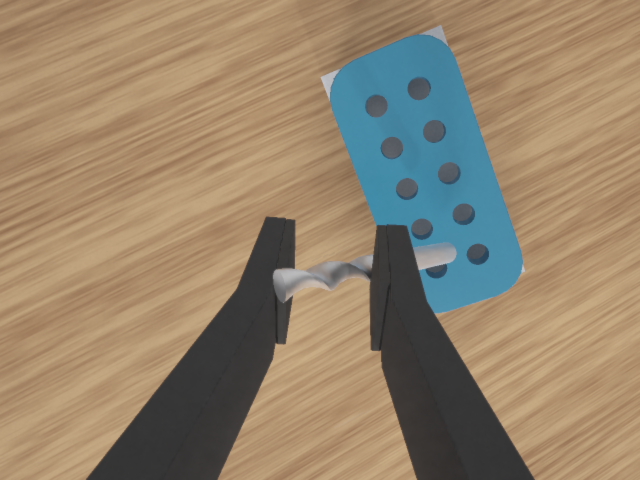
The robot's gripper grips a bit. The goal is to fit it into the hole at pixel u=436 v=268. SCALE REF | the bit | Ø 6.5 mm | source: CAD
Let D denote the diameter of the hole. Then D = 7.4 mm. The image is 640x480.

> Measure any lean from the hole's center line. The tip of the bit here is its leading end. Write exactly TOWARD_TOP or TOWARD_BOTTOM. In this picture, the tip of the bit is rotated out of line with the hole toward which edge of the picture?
TOWARD_BOTTOM
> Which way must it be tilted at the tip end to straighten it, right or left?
left
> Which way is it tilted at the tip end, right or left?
right
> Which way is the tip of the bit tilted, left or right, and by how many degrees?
Right, 28 degrees
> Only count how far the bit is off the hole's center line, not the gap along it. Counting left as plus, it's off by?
-1.9 mm
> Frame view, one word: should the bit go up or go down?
down
